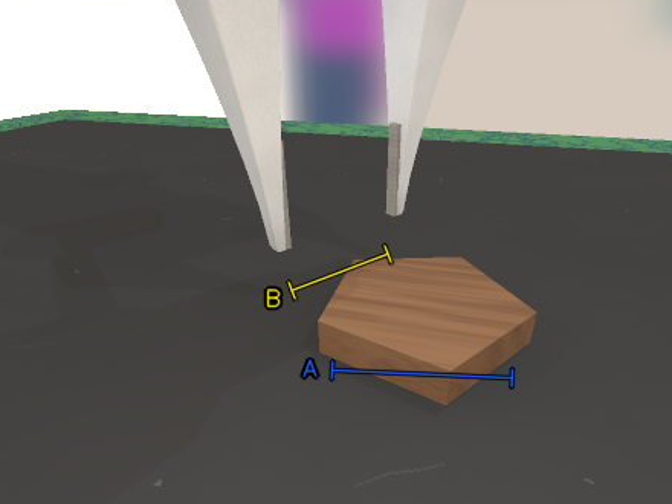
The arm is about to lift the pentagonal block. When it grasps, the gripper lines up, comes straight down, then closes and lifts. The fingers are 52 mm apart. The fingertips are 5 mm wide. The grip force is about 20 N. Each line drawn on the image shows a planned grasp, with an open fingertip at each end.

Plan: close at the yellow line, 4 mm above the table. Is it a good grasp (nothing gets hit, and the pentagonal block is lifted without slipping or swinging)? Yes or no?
No
